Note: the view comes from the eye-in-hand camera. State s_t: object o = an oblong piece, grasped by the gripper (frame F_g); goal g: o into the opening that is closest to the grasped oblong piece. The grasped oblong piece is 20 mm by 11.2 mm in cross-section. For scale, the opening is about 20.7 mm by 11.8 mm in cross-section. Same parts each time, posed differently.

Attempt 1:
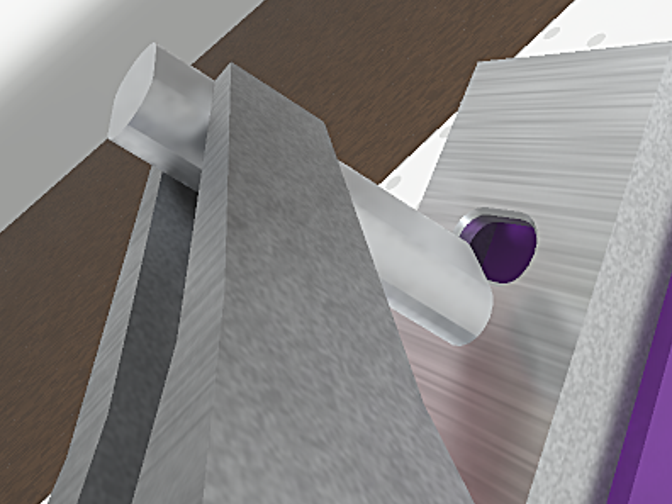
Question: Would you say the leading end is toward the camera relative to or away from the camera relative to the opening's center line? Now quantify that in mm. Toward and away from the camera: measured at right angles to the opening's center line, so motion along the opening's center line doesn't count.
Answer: Toward, 11 mm
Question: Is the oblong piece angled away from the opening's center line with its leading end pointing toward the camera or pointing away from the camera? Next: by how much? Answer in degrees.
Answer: 0°
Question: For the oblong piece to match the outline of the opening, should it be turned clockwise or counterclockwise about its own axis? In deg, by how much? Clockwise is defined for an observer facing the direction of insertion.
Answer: Counterclockwise, 35°

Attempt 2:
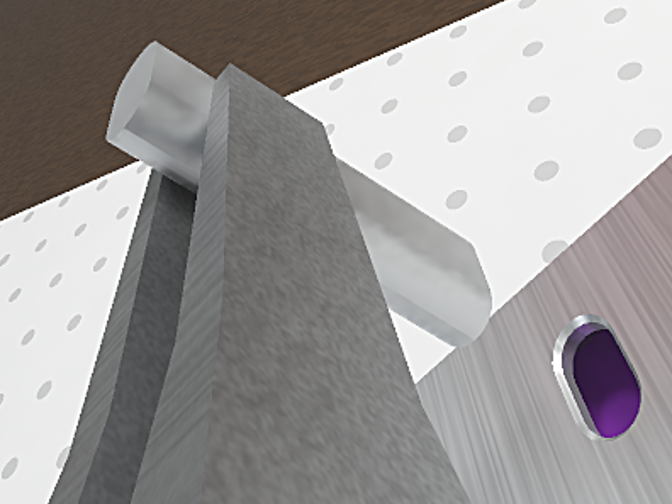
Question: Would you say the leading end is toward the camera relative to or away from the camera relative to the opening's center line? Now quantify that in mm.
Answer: 0 mm
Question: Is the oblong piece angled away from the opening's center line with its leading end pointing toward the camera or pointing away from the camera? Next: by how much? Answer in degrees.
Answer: 0°
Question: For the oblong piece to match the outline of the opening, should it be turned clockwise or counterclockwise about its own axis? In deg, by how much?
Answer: 0°
